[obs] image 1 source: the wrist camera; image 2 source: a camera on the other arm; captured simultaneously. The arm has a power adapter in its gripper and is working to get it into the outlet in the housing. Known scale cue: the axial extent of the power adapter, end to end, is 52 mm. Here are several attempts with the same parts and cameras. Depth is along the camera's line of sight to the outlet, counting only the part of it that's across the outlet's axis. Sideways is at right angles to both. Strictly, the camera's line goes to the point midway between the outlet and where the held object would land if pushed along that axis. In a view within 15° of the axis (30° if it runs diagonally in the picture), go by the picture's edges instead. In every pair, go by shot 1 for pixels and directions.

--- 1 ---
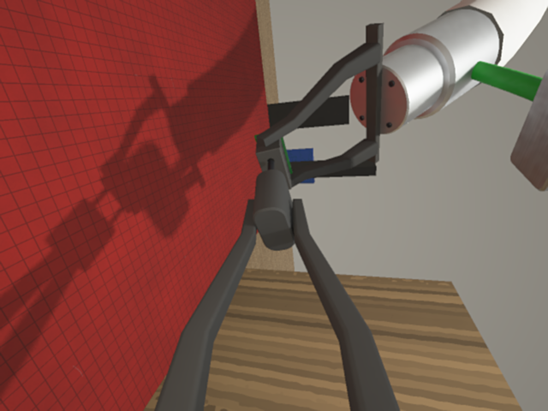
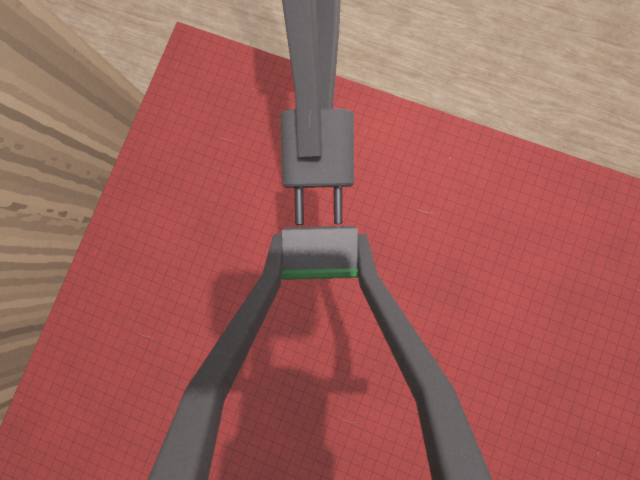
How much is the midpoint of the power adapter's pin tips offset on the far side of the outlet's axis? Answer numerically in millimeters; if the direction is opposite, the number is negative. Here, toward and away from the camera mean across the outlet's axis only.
0.1

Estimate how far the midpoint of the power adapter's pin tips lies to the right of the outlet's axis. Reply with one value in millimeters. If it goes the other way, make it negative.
0.2

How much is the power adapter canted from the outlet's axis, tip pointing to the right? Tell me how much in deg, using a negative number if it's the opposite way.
0

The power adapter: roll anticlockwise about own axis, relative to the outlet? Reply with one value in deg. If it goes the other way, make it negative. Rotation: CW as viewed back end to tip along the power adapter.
0

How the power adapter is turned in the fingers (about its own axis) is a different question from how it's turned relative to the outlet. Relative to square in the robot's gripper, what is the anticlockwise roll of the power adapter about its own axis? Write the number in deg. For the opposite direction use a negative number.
14
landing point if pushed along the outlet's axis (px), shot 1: [274, 172]
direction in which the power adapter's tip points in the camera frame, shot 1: [0.00, -0.68, 0.73]
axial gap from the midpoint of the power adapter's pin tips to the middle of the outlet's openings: 1.4 mm

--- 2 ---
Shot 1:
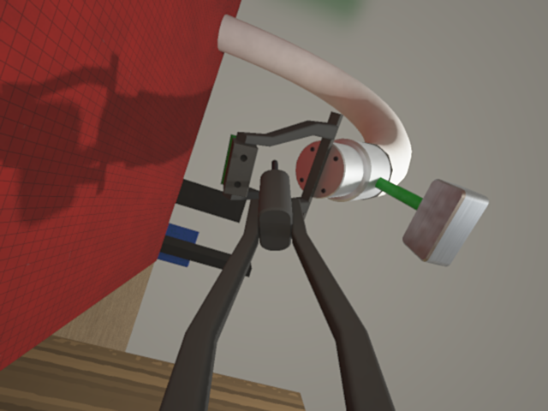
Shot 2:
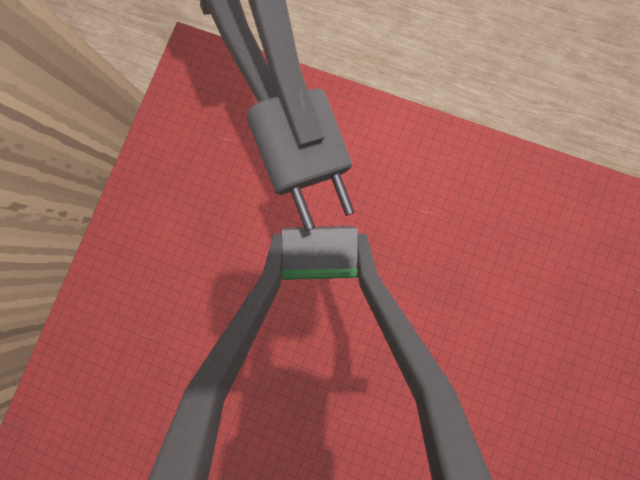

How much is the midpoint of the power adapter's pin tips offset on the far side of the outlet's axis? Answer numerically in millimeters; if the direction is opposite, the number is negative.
9.7

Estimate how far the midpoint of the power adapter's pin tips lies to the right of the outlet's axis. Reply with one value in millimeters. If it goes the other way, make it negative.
20.7

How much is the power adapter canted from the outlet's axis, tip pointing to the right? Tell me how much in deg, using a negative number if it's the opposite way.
16

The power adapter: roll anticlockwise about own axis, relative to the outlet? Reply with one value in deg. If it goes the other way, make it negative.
18

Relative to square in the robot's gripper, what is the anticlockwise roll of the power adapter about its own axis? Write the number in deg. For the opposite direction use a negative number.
0
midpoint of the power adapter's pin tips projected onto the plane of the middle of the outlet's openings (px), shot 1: [273, 172]
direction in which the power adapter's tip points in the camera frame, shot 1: [0.00, -0.68, 0.73]
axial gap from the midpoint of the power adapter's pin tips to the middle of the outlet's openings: 3.8 mm
